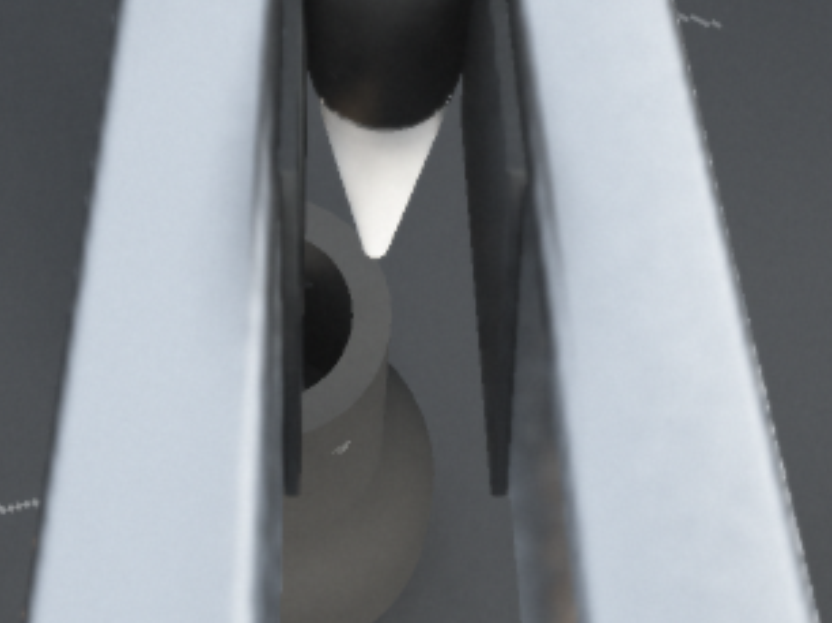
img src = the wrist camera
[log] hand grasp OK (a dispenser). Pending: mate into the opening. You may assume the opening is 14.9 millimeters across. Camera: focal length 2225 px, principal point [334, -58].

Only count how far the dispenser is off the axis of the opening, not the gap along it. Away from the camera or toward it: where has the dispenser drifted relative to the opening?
Away from it

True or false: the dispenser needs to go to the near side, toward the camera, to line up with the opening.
True

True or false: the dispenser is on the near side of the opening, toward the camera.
False

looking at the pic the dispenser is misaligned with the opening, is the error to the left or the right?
to the right
